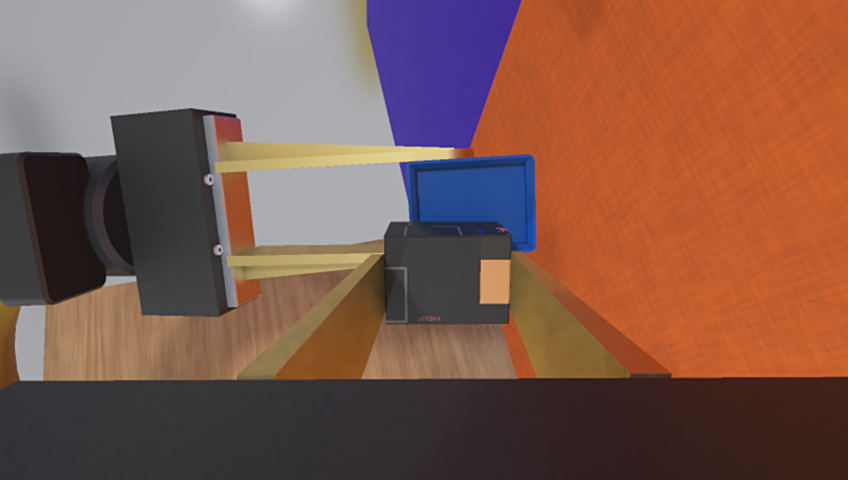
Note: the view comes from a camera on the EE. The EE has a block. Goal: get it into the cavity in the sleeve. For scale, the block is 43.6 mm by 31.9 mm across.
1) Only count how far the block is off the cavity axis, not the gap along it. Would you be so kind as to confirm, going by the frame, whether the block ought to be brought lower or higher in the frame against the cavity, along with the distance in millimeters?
Higher, 21.6 mm

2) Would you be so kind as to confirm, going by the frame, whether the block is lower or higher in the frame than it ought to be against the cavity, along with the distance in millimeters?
Lower, 21.6 mm

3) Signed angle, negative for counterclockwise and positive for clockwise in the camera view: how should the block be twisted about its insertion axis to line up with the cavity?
-3°

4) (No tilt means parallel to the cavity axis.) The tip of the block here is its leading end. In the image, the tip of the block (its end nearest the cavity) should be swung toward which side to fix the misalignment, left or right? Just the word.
right

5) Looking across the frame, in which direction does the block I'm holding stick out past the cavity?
To the left.

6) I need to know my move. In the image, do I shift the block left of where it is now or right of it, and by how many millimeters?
Right of it, 11.2 mm

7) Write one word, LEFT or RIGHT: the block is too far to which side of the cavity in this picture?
LEFT
